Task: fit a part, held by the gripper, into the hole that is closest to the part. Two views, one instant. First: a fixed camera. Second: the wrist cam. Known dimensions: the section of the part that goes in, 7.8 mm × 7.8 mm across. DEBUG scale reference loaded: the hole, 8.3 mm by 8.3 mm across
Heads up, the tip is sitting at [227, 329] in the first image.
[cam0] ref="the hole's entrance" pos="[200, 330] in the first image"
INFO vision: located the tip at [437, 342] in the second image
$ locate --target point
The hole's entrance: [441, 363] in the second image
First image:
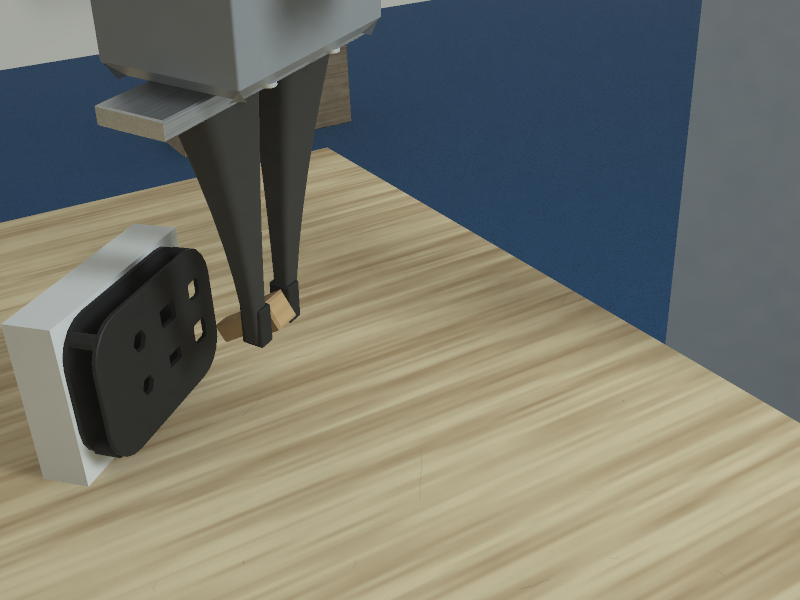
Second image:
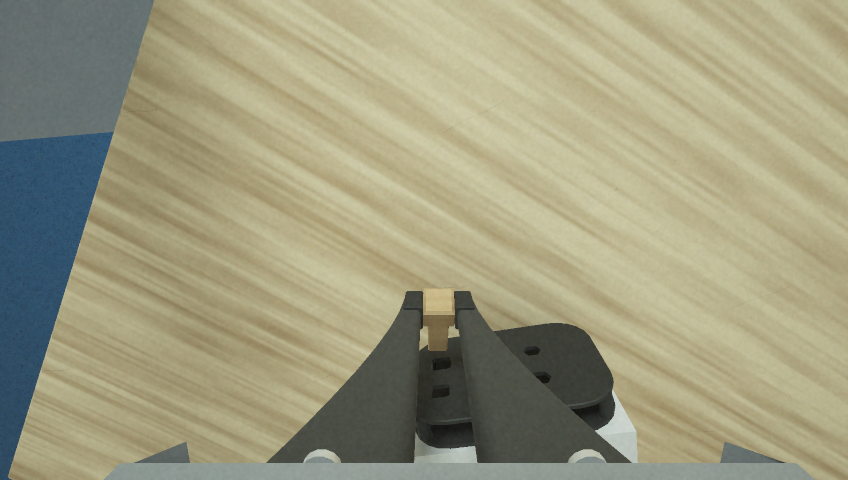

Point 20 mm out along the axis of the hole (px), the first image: [248, 336]
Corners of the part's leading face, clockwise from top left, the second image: [427, 333], [446, 333], [447, 351], [427, 351]
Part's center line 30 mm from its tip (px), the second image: [438, 300]
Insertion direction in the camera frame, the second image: [0.20, 0.93, 0.32]
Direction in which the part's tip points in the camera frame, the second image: [0.00, 0.66, 0.75]
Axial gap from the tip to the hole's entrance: 12 mm
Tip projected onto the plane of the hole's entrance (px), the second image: [443, 367]
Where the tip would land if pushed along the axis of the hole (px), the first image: [198, 325]

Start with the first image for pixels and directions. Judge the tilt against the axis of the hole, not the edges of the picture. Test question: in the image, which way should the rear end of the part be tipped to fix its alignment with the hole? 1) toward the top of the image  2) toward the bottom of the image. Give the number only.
2

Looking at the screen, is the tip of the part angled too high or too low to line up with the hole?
Too low

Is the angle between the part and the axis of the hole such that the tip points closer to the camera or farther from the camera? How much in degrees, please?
Farther, 27°

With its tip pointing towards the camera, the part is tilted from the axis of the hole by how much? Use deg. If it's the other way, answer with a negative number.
-27

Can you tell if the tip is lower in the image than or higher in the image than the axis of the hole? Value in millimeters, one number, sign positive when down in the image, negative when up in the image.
-2

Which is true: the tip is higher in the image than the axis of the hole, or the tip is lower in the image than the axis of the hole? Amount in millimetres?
Higher, 2 mm

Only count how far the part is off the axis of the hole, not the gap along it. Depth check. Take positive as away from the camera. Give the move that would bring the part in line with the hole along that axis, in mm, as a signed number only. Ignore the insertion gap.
+2

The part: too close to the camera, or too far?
Too close

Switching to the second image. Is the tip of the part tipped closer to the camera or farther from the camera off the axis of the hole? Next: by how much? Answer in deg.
Farther, 31°
